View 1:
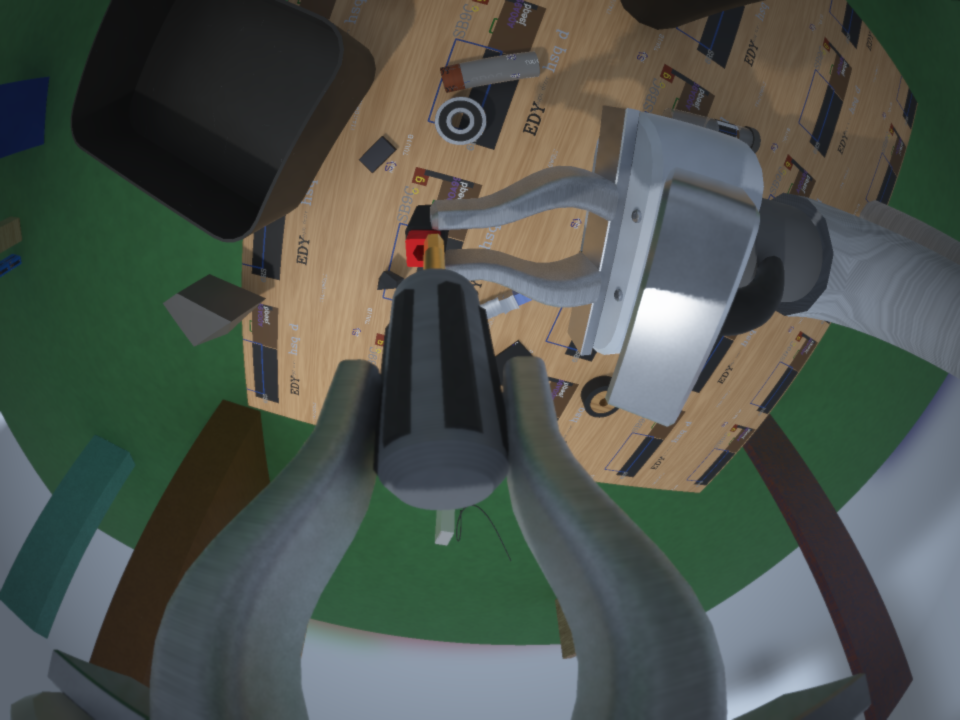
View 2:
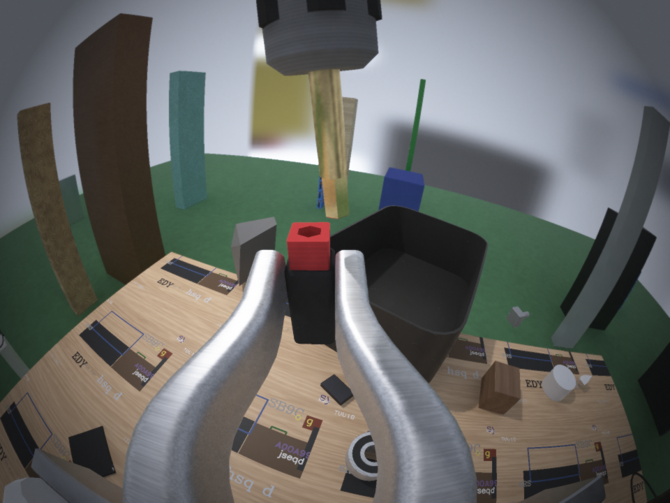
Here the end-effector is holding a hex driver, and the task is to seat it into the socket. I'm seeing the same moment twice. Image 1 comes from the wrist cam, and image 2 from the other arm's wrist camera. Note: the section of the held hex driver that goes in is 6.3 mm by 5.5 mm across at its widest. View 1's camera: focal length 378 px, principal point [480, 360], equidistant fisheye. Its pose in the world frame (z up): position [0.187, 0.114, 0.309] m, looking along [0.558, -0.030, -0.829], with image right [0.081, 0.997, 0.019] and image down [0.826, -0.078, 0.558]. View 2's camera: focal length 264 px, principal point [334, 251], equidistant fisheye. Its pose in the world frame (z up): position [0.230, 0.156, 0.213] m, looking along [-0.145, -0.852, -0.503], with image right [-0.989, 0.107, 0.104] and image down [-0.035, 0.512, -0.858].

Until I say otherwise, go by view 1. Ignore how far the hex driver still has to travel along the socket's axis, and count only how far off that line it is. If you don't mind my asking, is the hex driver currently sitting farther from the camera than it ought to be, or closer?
closer
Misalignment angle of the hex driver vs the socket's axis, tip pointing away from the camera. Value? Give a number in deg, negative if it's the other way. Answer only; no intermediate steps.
-3
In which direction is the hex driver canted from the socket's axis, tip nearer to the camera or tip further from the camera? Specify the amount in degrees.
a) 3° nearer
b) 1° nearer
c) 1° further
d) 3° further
a
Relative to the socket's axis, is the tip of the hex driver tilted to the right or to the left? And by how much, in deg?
left, 7°
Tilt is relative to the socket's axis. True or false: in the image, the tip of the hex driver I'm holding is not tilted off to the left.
False
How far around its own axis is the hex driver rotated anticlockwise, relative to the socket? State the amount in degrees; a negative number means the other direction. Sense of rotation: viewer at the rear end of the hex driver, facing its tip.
2
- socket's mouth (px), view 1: [422, 253]
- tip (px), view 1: [433, 240]
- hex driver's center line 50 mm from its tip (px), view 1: [436, 344]
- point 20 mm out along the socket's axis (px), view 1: [415, 279]
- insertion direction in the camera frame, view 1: [-0.02, -0.64, 0.77]
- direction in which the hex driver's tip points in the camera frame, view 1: [-0.11, -0.70, 0.70]
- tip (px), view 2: [337, 213]
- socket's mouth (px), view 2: [309, 231]
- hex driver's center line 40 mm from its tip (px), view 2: [320, 37]
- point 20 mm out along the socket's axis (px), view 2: [306, 156]
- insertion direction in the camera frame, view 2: [0.00, 0.86, 0.51]
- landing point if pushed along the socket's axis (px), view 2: [337, 239]
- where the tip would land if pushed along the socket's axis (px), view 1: [435, 233]
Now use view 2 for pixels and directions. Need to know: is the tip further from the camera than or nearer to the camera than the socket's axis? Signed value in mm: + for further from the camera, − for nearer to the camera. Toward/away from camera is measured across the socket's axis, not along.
-5
